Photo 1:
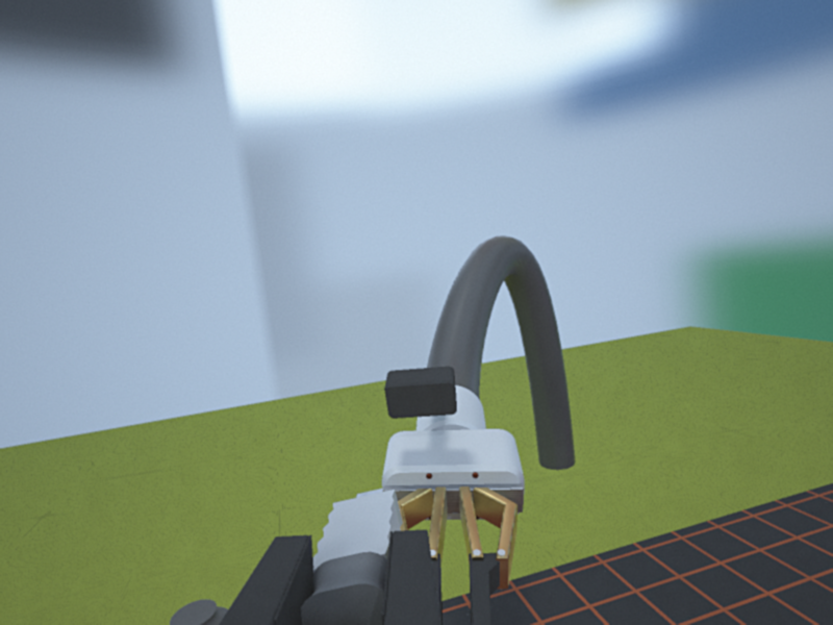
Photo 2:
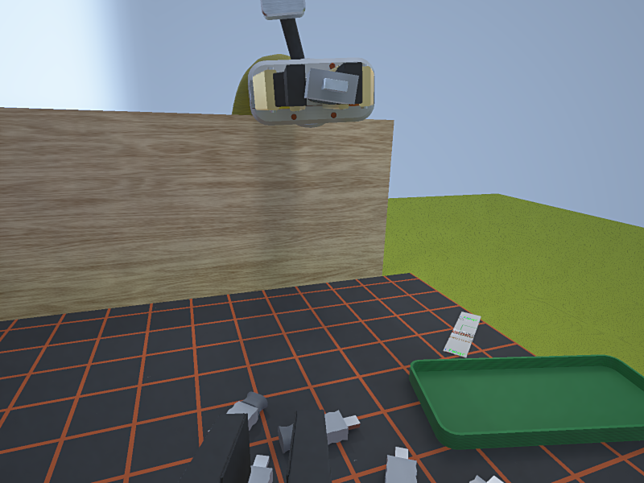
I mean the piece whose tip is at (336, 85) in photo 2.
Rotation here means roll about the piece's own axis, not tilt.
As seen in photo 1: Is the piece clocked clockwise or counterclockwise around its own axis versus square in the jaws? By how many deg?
10° counterclockwise

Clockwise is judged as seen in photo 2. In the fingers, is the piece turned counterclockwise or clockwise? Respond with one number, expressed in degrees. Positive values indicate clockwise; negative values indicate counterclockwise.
10

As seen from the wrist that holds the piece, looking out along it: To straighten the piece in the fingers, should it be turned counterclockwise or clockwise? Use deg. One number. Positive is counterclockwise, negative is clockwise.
-10

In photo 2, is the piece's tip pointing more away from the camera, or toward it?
toward
